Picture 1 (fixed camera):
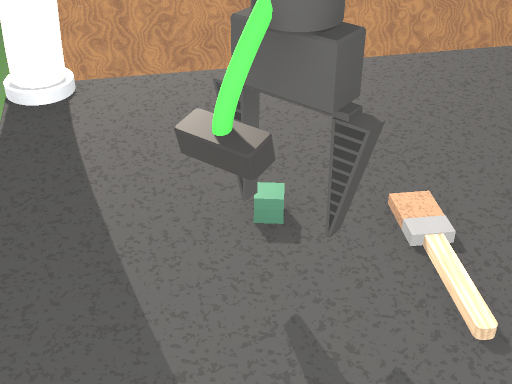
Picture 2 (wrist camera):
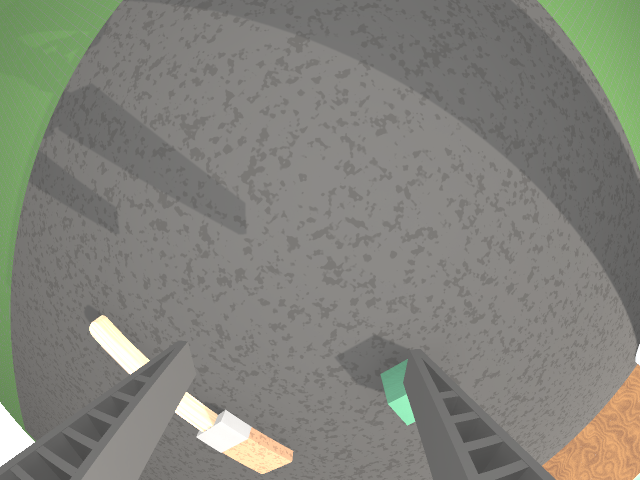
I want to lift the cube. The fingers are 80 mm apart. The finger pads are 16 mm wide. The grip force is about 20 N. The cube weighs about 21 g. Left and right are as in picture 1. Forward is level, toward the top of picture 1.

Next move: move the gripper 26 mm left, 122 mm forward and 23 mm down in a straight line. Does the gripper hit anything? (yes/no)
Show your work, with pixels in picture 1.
Path of the gripper's tip: [289, 213] to [257, 161]
Height above the table: 67 mm to 44 mm
Nothing is in the way.
Answer: no
